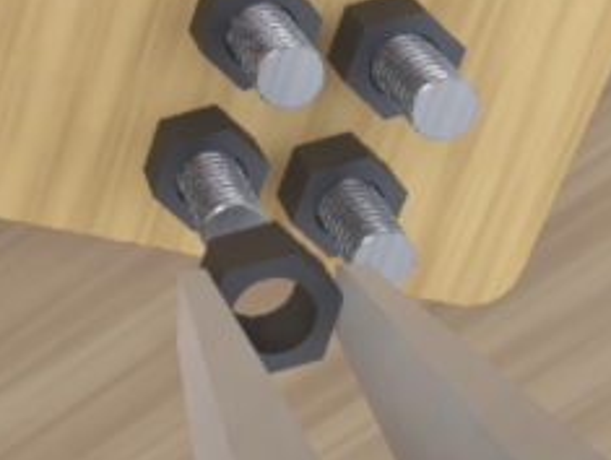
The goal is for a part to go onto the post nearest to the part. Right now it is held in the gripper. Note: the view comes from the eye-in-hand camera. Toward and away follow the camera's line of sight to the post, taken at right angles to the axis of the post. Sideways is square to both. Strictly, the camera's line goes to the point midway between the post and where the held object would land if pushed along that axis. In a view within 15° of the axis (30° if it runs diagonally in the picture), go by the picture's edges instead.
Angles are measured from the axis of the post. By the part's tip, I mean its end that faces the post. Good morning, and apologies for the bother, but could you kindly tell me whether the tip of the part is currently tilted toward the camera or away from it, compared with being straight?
Away

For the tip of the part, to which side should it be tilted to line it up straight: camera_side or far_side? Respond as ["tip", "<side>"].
["tip", "camera_side"]
